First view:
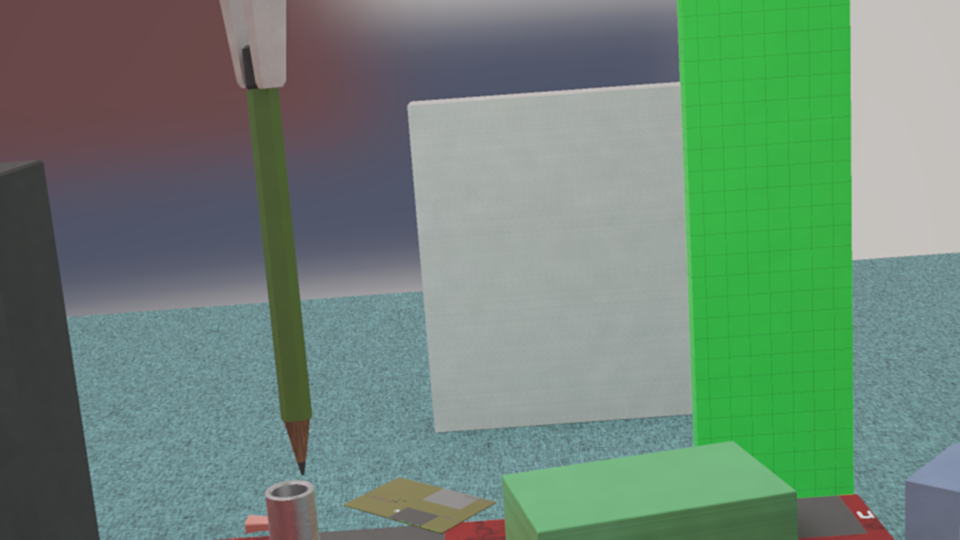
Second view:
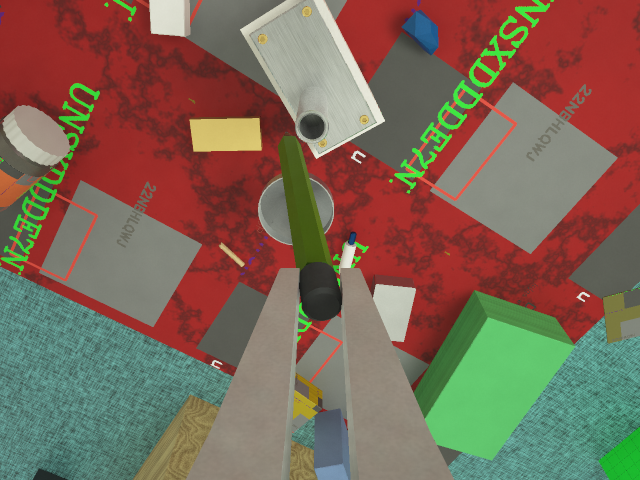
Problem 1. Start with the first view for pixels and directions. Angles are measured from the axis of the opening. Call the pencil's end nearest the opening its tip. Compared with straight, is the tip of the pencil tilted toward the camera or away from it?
The tip is tilted 8° toward the camera.
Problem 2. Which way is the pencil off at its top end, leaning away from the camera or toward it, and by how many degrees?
Away from the camera, 8°
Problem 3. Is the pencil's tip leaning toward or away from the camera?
It's leaning toward the camera.
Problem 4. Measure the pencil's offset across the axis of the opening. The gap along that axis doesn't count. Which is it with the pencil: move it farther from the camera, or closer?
Move it farther from the camera, 10.3 mm.
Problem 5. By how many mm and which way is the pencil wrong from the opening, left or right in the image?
4.5 mm right
